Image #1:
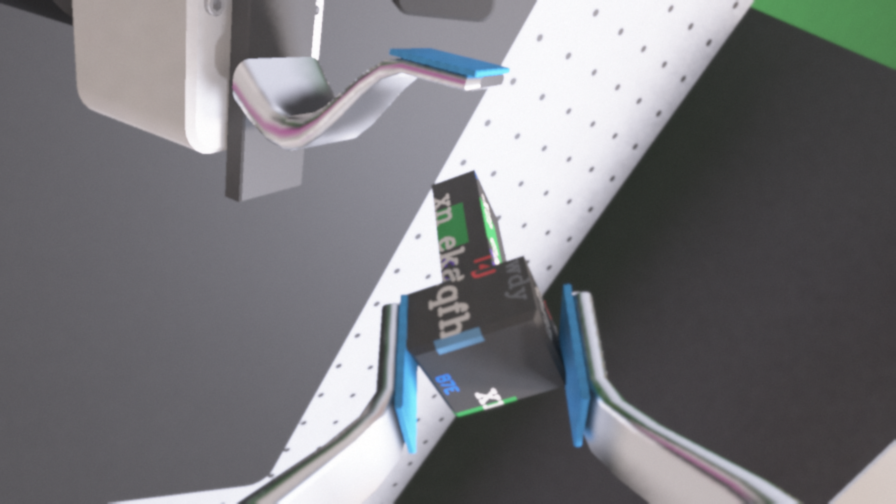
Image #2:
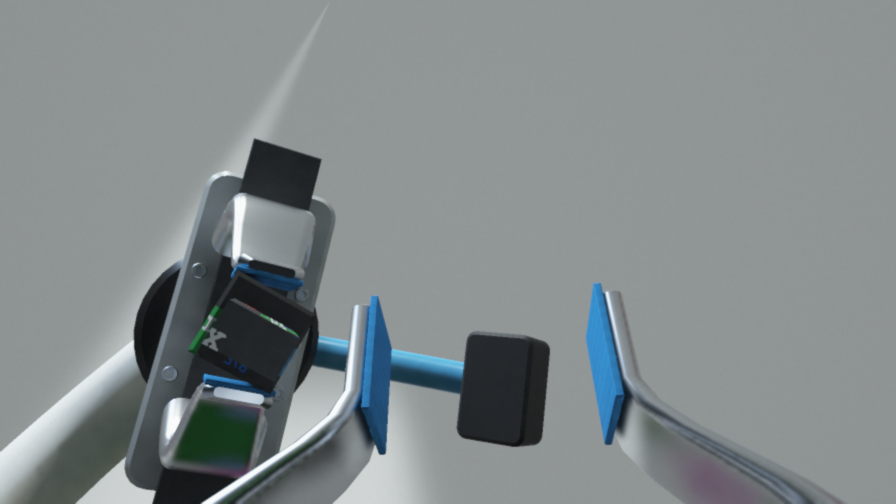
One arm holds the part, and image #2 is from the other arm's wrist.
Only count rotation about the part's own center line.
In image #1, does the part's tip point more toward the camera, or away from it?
Away

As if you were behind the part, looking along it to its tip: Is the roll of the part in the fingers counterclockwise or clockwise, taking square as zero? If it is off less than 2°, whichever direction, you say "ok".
Counterclockwise

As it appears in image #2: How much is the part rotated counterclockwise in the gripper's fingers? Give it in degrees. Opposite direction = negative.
-16.7

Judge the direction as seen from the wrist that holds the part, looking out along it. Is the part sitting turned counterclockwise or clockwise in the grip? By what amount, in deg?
Counterclockwise, 16.7°

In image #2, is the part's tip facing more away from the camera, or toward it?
Toward
